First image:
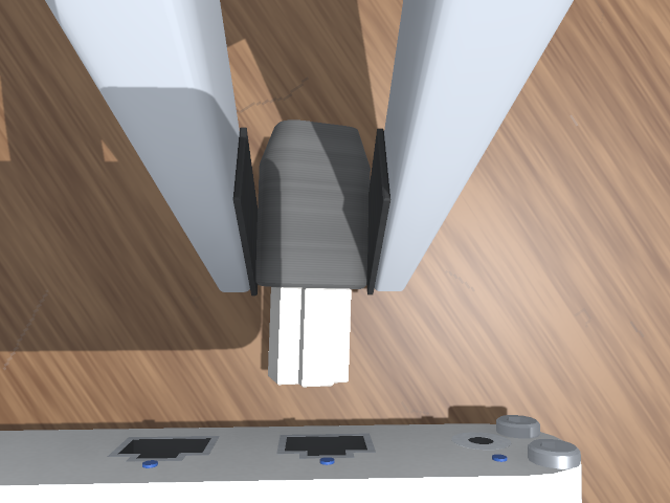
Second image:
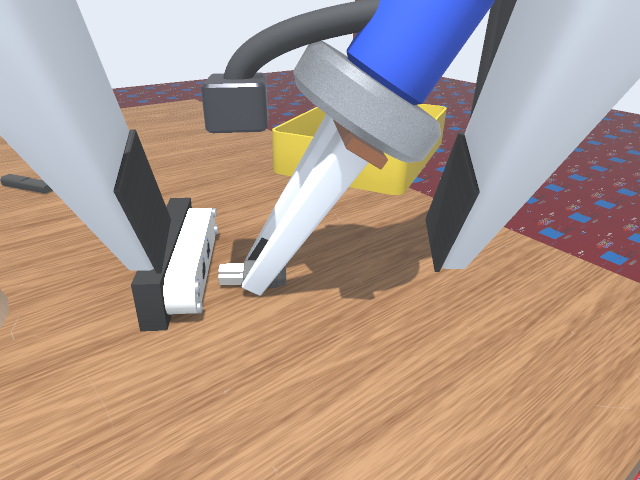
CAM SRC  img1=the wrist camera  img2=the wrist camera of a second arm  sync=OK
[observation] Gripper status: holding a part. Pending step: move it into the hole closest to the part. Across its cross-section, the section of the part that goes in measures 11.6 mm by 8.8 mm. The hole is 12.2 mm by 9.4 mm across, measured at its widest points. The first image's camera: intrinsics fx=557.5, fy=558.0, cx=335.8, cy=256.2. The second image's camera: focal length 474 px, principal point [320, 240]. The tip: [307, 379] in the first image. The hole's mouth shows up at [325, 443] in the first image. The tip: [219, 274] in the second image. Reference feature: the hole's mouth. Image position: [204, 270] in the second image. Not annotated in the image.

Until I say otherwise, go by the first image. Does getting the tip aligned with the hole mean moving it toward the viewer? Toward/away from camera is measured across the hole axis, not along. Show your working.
The first image: tip at [307, 379], hole at [325, 443]
The second image: tip at [219, 274], hole at [204, 270]
Let g be the gap along the axis, d the offset away from the first image's camera, and s the offset to the right in the first image
s ≈ -2.8 mm
In the first image it looks 9.8 mm out along the axis: 0.96 g + 0.29 d = 9.8
In the second image it looks 2.6 mm across the axis (down is positive): 0.85 d + 0.52 s = 2.6
Solving: g = 8.8 mm, d = 4.8 mm
So: yes
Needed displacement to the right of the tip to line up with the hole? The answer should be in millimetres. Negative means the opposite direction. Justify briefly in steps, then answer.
Tip at [307, 379], hole at [325, 443]
Gap along the axis ≈ 8.7 mm
Pushed straight in, it lands at [307, 434]
Its miss has a component of 18.0 px to the left
Scale that way ≈ 6.37 px/mm
Offset = 18.0 / 6.37 = 2.8 mm
So: 2.8
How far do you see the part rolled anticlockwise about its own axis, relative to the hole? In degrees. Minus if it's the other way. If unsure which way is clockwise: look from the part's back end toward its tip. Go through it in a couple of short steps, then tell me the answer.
Across its tip, its midline runs from [272, 381] to [341, 378]
Matched to the hole, that would run from [271, 378] to [343, 380]
So it's rolled about 17° anticlockwise
So: 17
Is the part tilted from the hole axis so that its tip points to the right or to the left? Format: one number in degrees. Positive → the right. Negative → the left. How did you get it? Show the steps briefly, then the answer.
Tip at [307, 379]
30 mm back along its center line: [313, 194]
If it were straight, that would be at [307, 194]
The difference has a component of 6.7 px to the right
At about 6.13 px/mm, that's 6.7 / 6.13 = 1.1 mm
Its back end leans asin(1.1 / 30) = 2° that way, so its tip points to the left
So: -2
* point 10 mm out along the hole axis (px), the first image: [325, 377]
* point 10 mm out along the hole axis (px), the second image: [220, 270]
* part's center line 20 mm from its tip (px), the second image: [252, 273]
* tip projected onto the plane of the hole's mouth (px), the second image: [205, 274]
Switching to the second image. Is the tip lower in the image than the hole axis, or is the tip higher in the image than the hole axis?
lower
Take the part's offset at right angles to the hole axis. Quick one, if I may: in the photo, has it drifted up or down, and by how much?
Down, 2.6 mm
